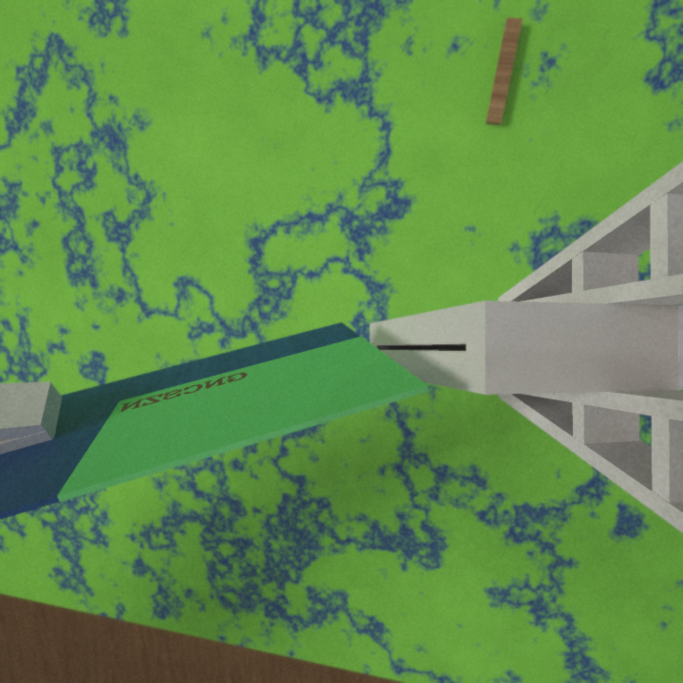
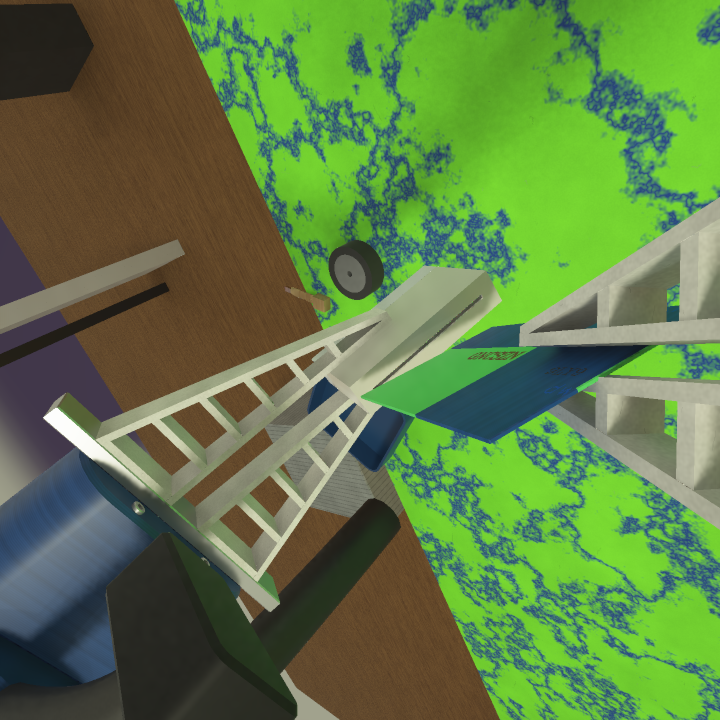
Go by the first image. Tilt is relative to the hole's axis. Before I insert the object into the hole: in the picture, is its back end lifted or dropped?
Dropped
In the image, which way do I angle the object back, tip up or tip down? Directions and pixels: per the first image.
Tip down
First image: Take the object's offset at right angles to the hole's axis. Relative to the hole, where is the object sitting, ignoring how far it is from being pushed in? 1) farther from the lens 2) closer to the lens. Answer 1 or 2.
2
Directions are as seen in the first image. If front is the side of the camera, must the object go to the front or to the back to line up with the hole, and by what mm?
To the back, 8 mm.
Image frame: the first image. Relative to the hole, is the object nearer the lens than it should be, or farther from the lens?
Nearer
